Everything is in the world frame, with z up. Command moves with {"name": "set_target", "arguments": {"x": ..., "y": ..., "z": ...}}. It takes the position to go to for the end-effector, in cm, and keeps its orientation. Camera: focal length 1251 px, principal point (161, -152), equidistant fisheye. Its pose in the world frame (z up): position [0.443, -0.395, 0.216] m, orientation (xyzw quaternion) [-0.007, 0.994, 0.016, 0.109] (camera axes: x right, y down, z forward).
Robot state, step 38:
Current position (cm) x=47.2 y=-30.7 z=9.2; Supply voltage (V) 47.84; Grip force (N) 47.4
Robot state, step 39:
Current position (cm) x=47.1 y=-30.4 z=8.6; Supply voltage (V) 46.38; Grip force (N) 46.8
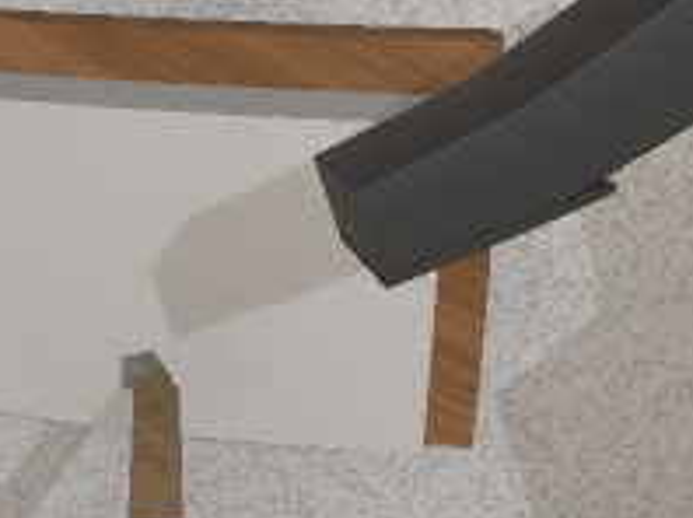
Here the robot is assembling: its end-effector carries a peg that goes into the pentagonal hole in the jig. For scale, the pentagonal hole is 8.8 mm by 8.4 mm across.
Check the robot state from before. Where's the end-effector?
x=47.1 y=-30.4 z=8.6
